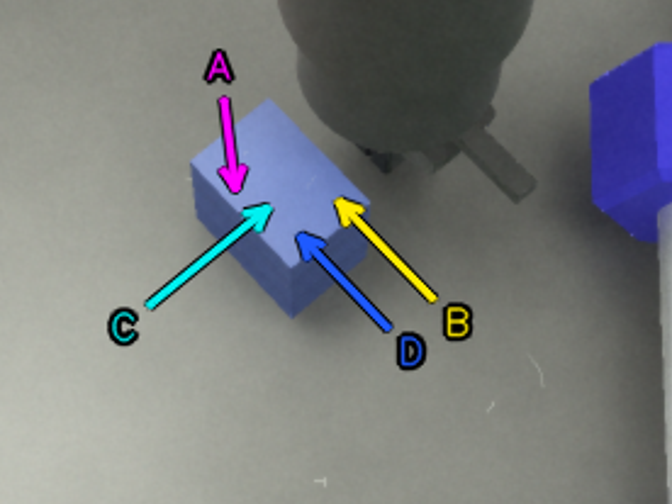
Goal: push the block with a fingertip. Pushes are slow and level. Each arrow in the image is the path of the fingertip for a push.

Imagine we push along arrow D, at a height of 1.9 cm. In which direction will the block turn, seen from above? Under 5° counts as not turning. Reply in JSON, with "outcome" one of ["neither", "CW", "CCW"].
{"outcome": "neither"}
